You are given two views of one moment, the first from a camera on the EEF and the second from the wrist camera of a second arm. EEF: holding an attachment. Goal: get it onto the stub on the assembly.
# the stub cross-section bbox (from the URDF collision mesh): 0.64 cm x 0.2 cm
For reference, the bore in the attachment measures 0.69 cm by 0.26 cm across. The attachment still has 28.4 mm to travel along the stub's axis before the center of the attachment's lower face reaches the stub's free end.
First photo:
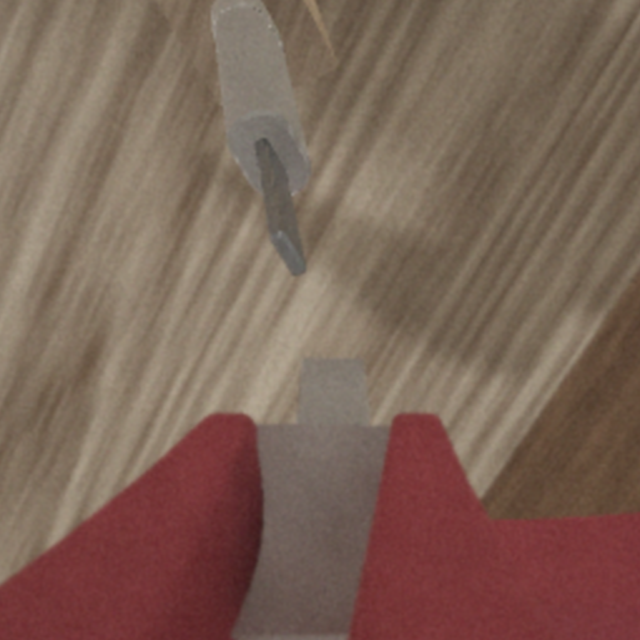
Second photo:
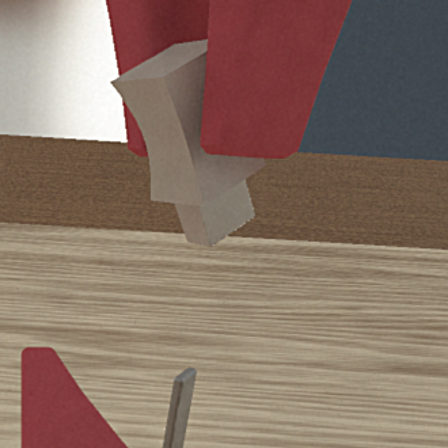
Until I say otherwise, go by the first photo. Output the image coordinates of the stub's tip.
(288, 256)
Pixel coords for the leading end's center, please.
(336, 384)
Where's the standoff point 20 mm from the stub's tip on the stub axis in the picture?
(305, 344)
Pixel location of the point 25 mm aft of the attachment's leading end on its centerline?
(321, 616)
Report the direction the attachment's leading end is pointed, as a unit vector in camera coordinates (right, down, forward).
[-0.02, -0.87, 0.49]
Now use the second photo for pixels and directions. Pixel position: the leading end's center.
(221, 230)
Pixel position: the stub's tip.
(185, 372)
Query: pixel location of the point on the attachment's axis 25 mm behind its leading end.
(177, 86)
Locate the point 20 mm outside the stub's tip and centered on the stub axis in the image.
(203, 272)
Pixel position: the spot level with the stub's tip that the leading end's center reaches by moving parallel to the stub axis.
(194, 378)
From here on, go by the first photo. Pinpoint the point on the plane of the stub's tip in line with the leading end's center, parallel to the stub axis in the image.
(308, 253)
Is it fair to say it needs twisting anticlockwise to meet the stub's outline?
Yes
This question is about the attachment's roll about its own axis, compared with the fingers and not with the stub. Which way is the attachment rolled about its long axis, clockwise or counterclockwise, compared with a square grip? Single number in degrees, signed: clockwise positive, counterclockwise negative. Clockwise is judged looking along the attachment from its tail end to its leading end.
+3
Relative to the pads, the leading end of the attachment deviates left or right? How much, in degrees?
left, 1°
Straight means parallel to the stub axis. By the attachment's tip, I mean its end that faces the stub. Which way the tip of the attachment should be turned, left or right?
It should be turned to the left.
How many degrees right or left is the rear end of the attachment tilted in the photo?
13° left.
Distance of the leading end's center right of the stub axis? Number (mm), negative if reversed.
+2.4
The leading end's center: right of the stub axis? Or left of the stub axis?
right
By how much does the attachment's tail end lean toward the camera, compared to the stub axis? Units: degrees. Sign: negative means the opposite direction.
-23
